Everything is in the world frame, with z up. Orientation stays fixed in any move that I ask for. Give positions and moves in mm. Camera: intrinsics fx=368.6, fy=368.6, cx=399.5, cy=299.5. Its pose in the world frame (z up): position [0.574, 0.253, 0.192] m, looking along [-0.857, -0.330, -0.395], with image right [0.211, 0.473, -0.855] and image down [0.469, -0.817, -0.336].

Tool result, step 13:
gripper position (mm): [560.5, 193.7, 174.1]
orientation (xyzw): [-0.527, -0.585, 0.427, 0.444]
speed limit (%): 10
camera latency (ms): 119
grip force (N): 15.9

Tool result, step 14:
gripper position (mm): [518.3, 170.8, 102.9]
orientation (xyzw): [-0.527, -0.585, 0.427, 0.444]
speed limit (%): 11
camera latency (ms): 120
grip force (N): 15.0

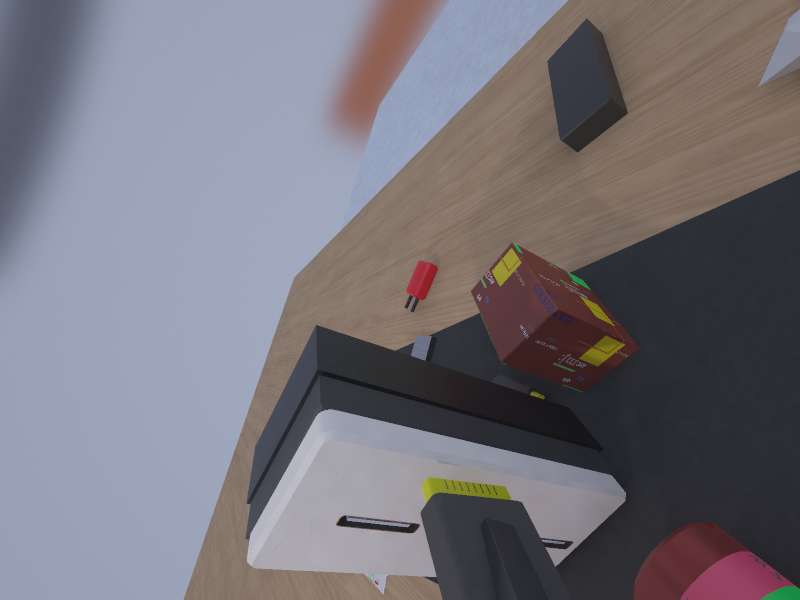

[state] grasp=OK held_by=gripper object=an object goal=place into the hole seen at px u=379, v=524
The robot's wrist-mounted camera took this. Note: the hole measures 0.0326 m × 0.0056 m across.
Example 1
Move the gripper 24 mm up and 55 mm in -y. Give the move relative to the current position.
[0.0, -55.0, 24.0]

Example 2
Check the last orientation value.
[-0.527, -0.585, 0.427, 0.444]
